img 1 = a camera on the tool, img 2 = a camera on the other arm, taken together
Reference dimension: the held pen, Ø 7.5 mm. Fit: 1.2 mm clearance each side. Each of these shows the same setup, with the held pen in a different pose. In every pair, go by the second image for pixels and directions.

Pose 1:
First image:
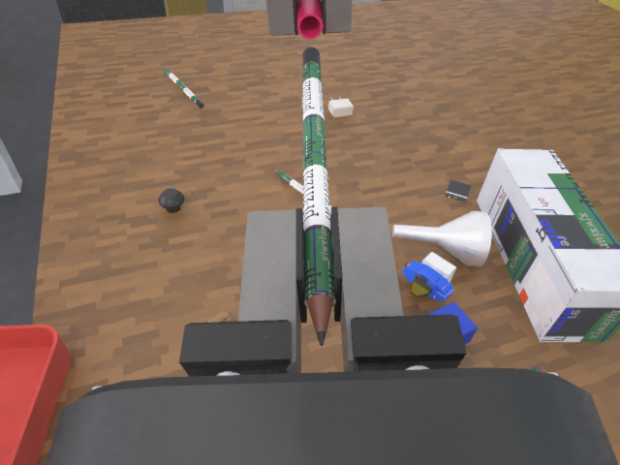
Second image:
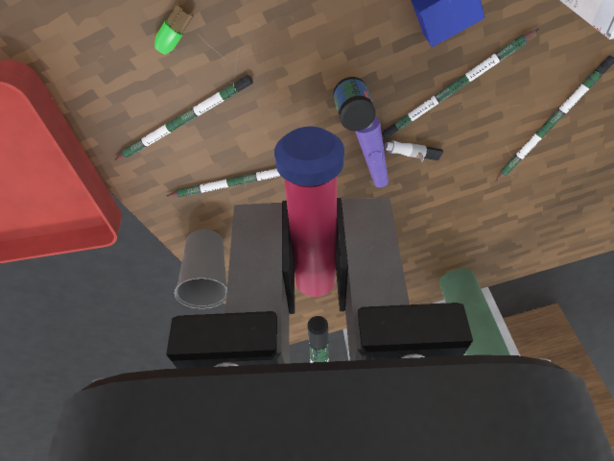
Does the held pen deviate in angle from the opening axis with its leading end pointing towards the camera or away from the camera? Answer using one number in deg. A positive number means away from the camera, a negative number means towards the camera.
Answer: 0

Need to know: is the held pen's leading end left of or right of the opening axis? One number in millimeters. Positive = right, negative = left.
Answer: 0

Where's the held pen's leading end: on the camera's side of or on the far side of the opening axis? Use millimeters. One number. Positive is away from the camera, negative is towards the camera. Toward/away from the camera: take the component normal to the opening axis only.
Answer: 0

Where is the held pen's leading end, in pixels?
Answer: (317, 323)

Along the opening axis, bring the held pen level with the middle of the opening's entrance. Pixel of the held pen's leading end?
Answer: (315, 279)

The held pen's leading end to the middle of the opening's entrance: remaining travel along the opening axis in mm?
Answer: 29 mm

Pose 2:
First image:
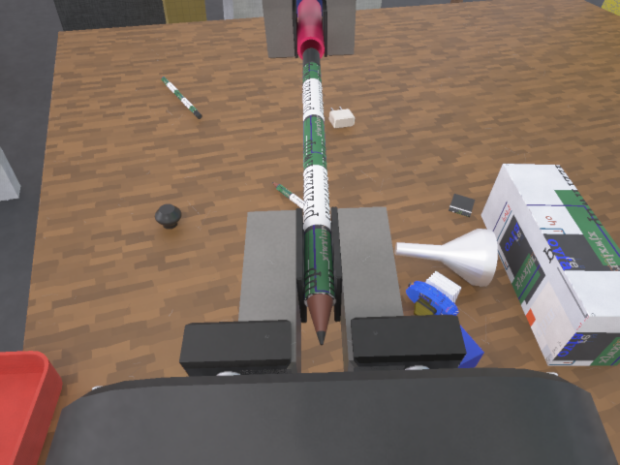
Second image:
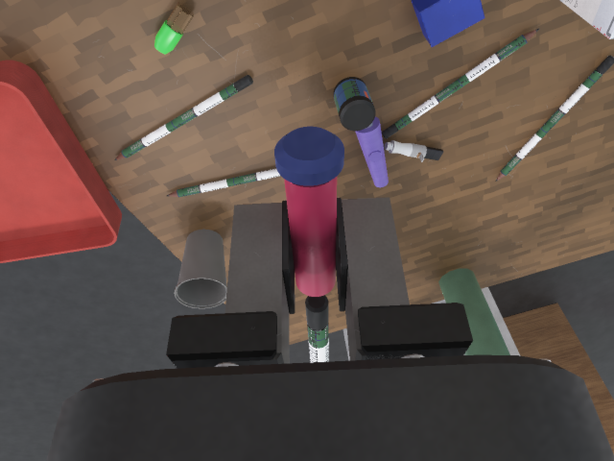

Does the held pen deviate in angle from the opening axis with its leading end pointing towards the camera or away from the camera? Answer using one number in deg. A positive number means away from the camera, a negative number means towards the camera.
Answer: 0

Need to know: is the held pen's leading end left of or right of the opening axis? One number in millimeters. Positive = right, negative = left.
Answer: 0

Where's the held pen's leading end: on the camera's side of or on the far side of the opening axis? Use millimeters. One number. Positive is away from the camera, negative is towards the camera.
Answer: -2

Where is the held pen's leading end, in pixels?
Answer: (316, 300)

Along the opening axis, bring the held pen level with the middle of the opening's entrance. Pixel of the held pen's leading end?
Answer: (315, 284)

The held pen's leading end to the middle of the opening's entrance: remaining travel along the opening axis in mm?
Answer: 9 mm

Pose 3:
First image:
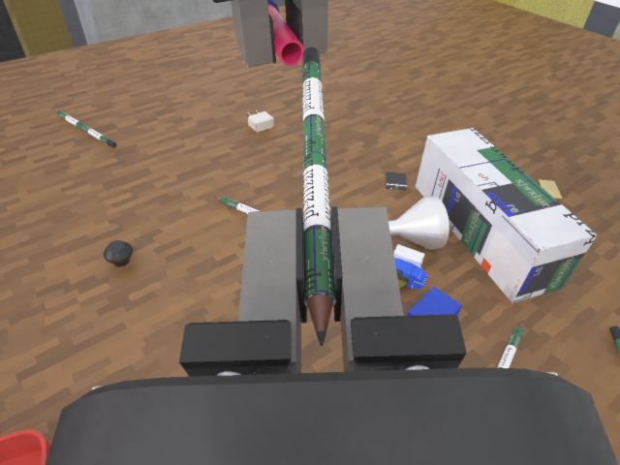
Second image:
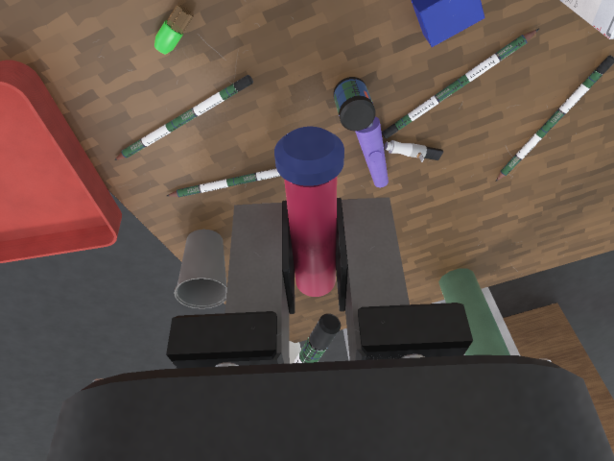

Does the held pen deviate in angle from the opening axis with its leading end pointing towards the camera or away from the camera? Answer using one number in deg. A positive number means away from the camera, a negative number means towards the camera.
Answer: 1

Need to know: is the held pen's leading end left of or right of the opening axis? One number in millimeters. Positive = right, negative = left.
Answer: 5

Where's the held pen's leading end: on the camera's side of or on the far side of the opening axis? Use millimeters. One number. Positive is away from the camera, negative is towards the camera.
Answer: -6

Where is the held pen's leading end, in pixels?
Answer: (330, 322)

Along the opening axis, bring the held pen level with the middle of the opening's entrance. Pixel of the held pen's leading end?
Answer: (330, 295)

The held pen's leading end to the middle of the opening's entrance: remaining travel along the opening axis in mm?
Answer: 17 mm
